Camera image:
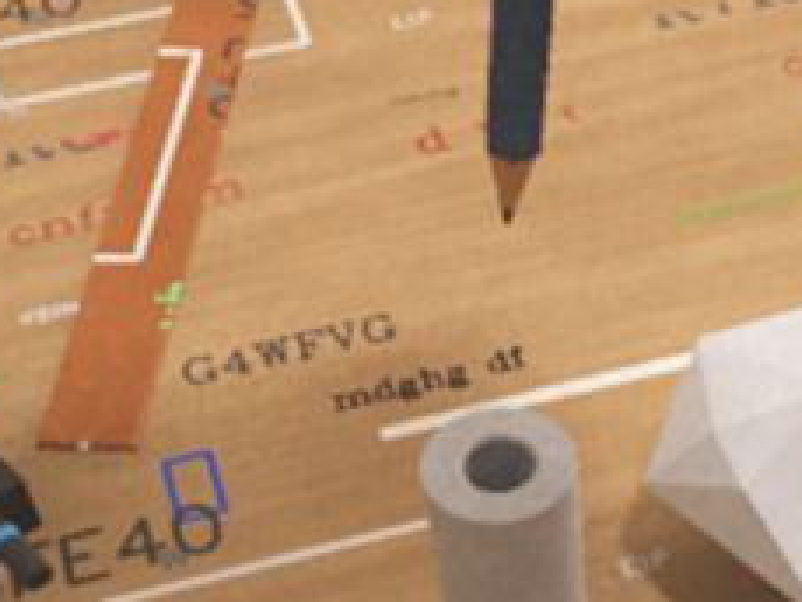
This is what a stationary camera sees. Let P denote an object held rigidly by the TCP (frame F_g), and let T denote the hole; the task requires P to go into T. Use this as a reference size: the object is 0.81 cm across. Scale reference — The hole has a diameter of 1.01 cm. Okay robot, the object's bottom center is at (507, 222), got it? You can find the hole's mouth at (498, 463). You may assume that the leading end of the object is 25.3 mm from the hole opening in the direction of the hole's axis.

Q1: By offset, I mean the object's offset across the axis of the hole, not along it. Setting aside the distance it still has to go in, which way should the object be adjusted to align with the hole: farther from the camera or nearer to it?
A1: Nearer
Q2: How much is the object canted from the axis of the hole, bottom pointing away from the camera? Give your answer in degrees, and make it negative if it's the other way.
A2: 6
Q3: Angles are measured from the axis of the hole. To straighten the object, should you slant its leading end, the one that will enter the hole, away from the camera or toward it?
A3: toward
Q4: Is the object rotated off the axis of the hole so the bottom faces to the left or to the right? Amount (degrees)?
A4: left, 7 degrees
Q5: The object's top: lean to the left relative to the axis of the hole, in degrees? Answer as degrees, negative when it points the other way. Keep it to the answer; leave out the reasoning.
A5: -7
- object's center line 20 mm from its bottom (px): (515, 101)
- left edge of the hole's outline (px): (461, 466)
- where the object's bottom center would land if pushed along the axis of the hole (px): (520, 365)
